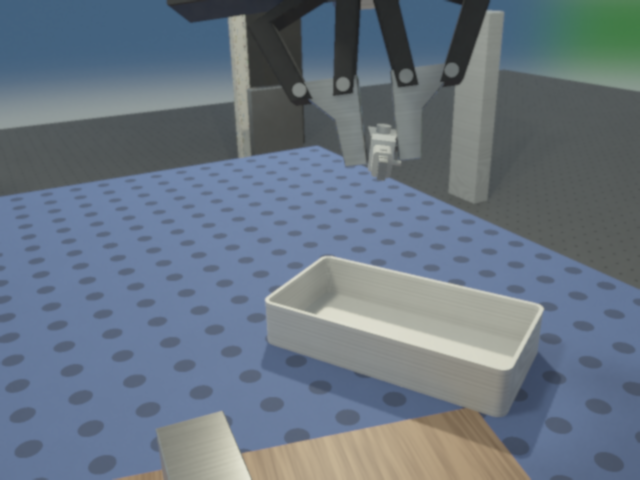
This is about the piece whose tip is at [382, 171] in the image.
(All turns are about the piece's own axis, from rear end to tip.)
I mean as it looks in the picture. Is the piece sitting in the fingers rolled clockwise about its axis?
Yes
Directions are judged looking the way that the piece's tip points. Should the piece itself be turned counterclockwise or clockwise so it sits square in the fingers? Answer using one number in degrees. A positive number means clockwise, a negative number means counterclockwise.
14
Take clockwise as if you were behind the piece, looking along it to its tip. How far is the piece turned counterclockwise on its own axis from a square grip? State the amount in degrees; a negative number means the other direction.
14
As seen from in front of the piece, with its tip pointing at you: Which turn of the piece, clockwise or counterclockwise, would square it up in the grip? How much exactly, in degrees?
Counterclockwise, 14°
